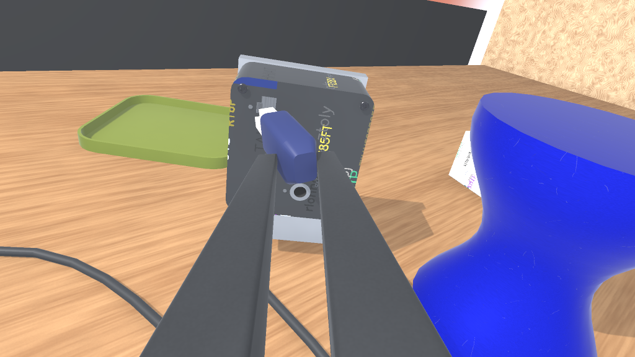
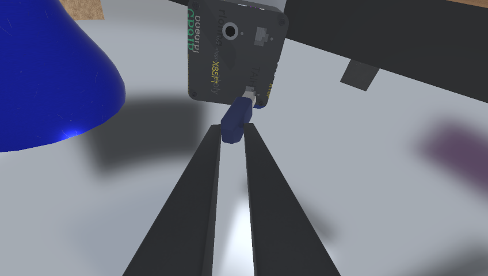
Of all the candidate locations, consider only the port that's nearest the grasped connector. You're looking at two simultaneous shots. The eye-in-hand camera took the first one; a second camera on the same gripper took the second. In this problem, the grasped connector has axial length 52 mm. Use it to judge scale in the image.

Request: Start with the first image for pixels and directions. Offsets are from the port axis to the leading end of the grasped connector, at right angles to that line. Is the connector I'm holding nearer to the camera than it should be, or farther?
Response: It's farther than it should be.

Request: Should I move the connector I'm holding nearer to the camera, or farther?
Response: I should move it nearer.

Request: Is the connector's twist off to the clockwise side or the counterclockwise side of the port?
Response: counterclockwise

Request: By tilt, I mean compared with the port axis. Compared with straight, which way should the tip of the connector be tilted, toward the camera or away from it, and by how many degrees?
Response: Toward the camera, 5°

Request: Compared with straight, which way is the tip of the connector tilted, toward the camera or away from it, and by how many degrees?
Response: Away from the camera, 5°

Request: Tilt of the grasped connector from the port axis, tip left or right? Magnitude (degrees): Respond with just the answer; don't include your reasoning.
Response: Left, 18°

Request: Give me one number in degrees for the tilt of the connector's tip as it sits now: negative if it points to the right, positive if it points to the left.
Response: +18°

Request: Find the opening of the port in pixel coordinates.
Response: (268, 109)

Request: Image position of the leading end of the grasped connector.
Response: (267, 120)

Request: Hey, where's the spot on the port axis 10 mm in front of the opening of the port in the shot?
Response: (266, 116)

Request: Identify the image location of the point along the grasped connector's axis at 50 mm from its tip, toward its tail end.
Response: (304, 165)

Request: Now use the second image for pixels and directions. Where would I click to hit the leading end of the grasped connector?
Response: (249, 97)

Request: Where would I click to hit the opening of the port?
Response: (248, 93)

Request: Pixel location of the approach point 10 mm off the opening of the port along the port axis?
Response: (249, 98)

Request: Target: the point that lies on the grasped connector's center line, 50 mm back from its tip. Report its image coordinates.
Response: (228, 134)

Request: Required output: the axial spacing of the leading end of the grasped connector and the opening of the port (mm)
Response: 11.3 mm

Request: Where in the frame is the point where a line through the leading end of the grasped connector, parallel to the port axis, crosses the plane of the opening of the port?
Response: (248, 91)

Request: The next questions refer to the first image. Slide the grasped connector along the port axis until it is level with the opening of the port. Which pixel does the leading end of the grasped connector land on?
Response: (268, 111)

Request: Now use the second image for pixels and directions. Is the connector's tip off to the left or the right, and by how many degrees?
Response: The right, 18°
